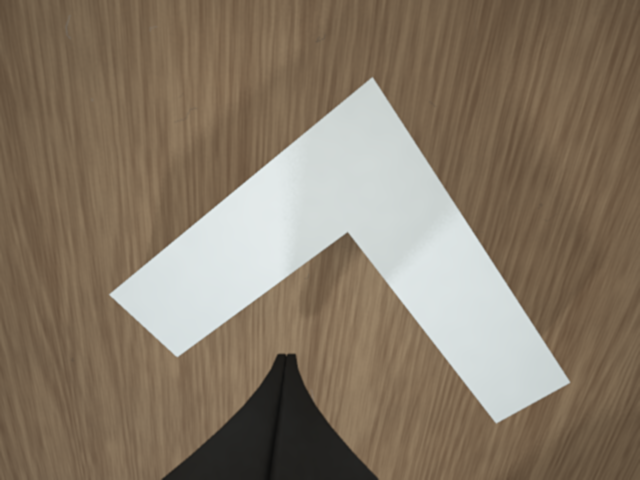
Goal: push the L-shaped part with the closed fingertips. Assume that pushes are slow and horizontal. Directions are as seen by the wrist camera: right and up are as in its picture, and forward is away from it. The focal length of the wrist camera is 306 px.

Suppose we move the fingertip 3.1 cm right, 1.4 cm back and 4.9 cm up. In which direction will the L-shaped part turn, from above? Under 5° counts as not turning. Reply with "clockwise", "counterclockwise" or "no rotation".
no rotation
